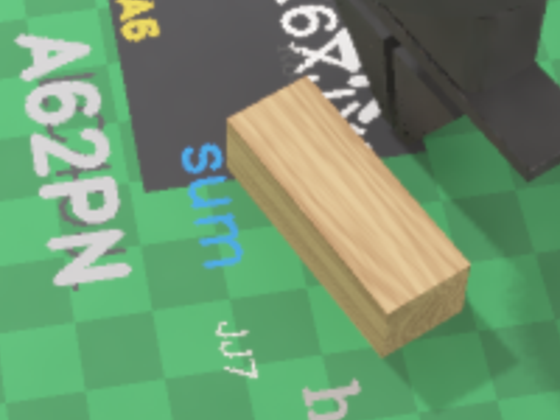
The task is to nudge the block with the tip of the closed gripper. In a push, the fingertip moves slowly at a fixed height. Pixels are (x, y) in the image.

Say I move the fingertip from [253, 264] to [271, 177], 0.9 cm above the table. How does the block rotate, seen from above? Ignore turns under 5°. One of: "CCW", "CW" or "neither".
CW
